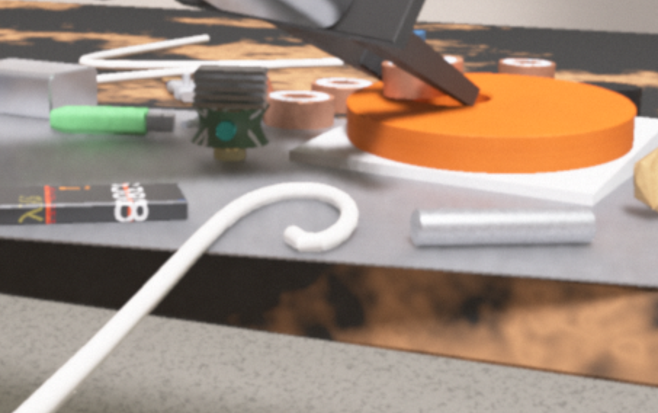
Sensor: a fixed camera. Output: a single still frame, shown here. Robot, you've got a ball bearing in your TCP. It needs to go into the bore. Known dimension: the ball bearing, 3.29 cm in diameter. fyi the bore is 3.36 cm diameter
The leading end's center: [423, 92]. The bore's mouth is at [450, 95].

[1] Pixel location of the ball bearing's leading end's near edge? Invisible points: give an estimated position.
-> [422, 98]
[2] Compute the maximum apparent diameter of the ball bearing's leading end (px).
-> 81 px
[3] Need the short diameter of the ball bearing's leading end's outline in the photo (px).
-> 12 px
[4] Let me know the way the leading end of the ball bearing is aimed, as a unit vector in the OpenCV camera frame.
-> [0.07, 0.99, 0.14]
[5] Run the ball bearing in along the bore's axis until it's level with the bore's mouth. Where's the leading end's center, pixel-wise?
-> [423, 100]
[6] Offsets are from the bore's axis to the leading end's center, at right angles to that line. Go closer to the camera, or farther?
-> Farther.
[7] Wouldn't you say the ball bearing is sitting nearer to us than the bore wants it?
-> Yes
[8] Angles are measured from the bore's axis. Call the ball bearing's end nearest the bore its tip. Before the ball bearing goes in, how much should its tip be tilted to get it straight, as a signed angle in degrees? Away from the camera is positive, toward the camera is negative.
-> +3.9°
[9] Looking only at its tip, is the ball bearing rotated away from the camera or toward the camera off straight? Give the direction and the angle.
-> Toward the camera, 3.9°
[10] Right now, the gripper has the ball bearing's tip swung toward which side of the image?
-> Right
